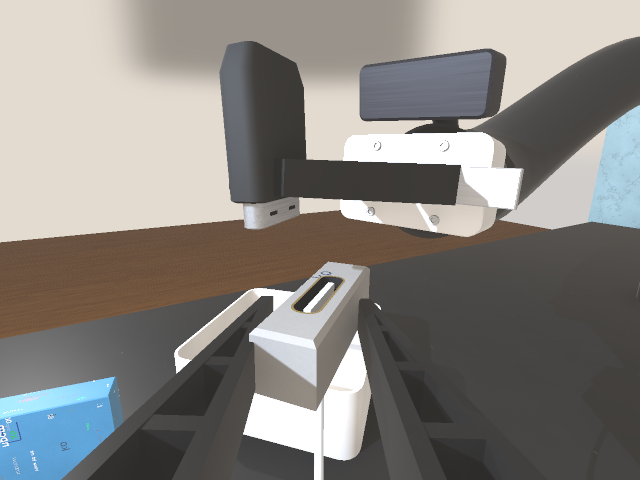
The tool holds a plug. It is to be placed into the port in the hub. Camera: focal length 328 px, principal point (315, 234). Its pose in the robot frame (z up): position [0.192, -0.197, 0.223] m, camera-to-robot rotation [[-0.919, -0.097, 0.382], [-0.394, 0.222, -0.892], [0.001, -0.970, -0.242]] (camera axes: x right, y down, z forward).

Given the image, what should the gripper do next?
Twist the plug 3° counterclockwise, as seen from its back end. Move the plug 13 mm right and 10 mm to the near side. Then slide it straight in.

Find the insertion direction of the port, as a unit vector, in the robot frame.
[0.00, 0.00, -1.00]

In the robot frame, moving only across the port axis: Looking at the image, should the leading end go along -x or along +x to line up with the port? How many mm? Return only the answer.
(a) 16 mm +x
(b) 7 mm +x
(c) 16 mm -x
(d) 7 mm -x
c

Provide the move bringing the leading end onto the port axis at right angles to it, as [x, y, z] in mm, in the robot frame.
[-15.8, 3.5, 0.0]

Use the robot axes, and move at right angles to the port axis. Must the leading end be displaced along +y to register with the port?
Yes

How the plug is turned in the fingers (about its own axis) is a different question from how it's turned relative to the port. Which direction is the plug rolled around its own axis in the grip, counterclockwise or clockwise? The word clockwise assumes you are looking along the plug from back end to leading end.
Counterclockwise

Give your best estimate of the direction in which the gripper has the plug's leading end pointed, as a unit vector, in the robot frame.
[-0.04, 0.00, -1.00]
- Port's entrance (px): (320, 292)
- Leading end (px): (274, 220)
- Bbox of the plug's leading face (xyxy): [244, 214, 299, 229]
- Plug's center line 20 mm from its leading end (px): (270, 149)
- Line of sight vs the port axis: 66°
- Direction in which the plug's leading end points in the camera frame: [0.03, 0.97, 0.23]
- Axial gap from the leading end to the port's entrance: 18 mm
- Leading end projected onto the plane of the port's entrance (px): (276, 279)
